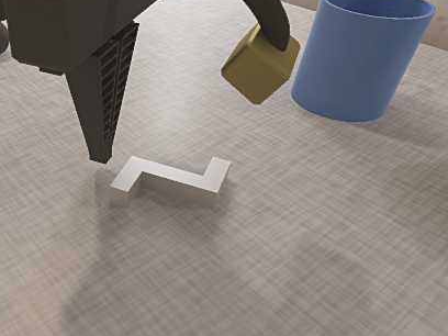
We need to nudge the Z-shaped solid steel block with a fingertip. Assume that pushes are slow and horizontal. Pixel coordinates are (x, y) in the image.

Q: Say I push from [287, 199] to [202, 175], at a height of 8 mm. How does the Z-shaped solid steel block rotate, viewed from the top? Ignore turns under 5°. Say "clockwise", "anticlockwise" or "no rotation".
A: anticlockwise
